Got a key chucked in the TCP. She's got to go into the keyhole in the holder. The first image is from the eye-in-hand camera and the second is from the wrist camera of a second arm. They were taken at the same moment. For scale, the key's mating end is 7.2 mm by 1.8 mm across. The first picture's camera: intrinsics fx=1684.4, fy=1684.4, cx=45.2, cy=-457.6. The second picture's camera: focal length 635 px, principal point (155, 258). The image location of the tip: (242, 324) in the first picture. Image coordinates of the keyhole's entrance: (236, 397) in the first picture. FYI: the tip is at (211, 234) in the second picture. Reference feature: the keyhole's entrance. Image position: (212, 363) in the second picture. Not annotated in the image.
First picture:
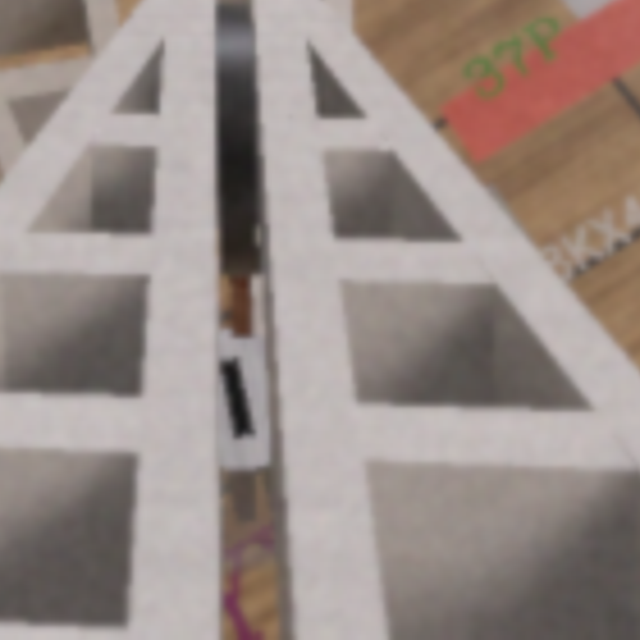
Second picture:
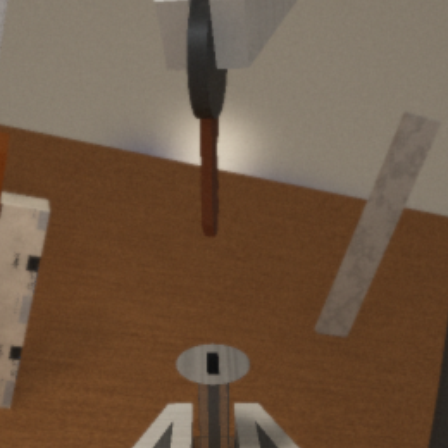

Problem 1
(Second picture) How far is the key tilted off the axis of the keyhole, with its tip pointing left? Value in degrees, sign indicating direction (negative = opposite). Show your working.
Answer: Tip at (211, 234)
30 mm back along its center line: (208, 50)
If it were straight, that would be at (207, 50)
The difference has a component of 0.9 px right
At about 6.59 px/mm, that's 0.9 / 6.59 = 0.1 mm
Its rear end leans asin(0.1 / 30) = 0° that way
So: 0
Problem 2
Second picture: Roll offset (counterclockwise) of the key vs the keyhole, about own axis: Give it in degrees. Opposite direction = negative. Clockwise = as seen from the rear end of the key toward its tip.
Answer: -11
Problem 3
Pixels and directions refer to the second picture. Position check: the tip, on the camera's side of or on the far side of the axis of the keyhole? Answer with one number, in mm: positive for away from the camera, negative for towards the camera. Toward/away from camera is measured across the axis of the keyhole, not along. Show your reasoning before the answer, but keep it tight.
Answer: The second picture: tip at (211, 234), keyhole at (212, 363)
The first picture: tip at (242, 324), keyhole at (236, 397)
Let g be the gap along the axis, d the offset away from the second picture's camera, and s the offset to the right in the second picture
s ≈ 0.1 mm
In the second picture it looks 21.8 mm out along the axis: 0.84 g + 0.54 d = 21.8
In the first picture it looks 5.6 mm out along the axis: 0.4 g - 0.9 d - 0.16 s = 5.6
Solving: g = 23.3 mm, d = 4.1 mm
So: 4.1
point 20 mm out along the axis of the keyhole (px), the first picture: (233, 295)
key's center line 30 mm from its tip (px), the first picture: (236, 131)
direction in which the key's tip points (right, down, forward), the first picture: [0.09, 0.77, 0.63]
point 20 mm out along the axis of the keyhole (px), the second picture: (211, 261)
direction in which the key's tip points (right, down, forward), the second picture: [0.05, 0.92, 0.40]
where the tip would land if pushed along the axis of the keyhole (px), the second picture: (213, 351)
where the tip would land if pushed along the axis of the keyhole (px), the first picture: (244, 442)
